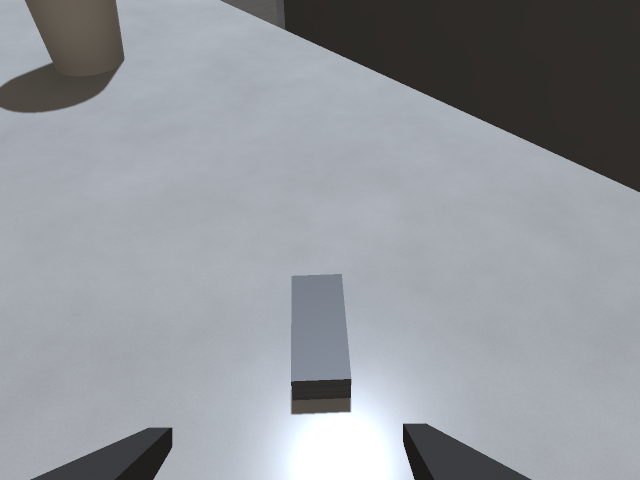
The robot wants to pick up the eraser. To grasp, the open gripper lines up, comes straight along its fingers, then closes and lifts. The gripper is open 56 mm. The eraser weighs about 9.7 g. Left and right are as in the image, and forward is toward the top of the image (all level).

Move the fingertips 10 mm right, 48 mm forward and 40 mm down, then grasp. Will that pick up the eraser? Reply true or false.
true

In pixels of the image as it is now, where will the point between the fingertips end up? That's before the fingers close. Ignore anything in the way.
(328, 371)

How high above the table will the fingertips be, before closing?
8 mm

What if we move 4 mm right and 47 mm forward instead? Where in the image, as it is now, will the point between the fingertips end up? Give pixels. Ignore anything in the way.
(308, 294)

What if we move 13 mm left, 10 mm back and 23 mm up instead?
(217, 416)

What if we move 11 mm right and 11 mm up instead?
(331, 407)
